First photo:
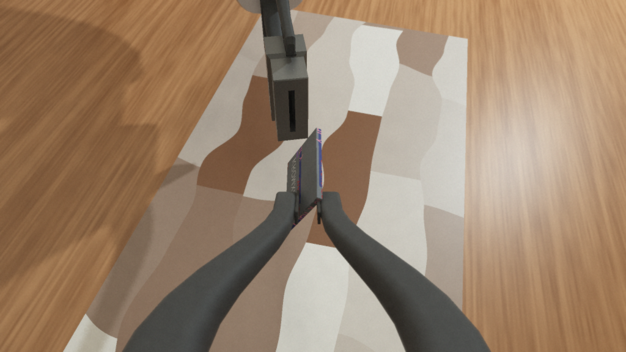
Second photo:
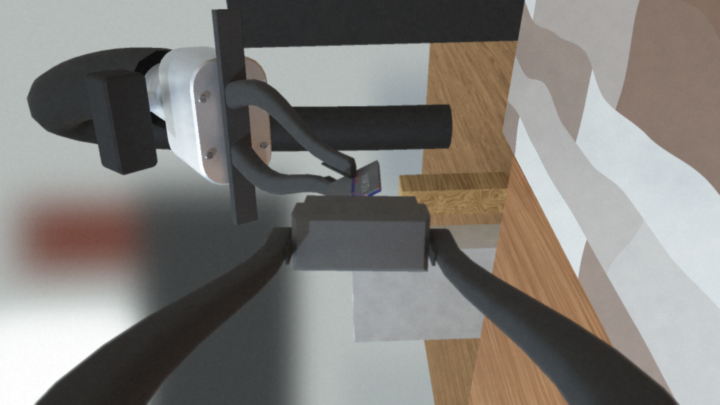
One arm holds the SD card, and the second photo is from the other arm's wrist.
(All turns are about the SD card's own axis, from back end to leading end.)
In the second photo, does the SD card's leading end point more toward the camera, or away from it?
Toward
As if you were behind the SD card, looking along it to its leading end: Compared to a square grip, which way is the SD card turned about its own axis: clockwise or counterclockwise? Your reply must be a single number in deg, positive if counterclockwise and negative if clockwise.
-28
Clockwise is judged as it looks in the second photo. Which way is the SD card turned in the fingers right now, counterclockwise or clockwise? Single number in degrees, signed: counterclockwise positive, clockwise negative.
28
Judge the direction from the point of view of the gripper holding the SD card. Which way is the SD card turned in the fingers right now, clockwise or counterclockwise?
Clockwise
